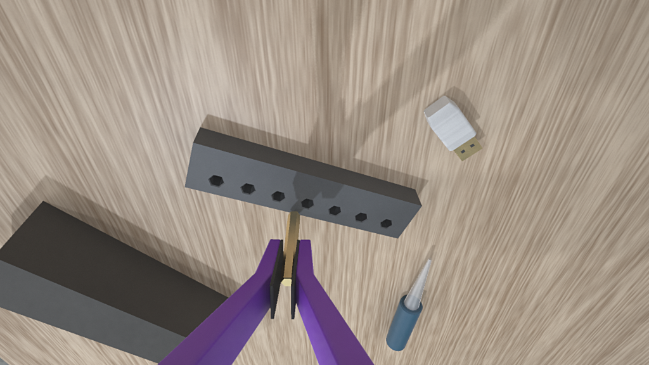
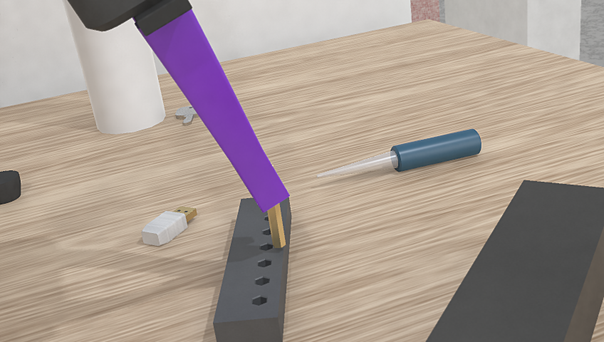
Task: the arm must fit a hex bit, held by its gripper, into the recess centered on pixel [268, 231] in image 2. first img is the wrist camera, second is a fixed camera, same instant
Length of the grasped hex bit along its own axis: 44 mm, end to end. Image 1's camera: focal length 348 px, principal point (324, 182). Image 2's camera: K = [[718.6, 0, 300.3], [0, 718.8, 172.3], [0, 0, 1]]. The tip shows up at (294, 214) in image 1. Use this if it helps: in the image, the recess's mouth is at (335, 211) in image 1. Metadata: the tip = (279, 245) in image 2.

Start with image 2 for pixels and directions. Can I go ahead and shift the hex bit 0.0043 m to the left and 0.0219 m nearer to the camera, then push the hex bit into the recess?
No. That move goes the wrong way. Tilt the hex bit's tail end 3° further from the camera, pivoting on its tip. Roll it 20° clockwise, as seen from its tail end. Move the hex bit 0.0043 m to the left and 0.0219 m further from the camera. Then guide it straight in.
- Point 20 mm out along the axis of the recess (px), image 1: (338, 238)
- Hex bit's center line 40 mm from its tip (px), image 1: (288, 275)
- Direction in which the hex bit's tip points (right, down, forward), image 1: [0.00, -0.60, 0.80]
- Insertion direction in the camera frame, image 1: [-0.06, -0.62, 0.79]
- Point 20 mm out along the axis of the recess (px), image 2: (263, 196)
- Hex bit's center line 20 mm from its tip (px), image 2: (273, 209)
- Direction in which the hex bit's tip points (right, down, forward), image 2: [0.12, 0.89, 0.44]
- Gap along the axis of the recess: 0.0028 m
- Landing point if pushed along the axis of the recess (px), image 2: (280, 250)
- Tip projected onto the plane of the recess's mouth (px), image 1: (294, 211)
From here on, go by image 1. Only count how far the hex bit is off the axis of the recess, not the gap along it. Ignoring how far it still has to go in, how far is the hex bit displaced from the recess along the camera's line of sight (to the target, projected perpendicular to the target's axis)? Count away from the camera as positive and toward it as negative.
-1.6 mm
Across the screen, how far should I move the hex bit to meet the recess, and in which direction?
22.3 mm to the right
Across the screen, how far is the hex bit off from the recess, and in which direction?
22.3 mm to the left
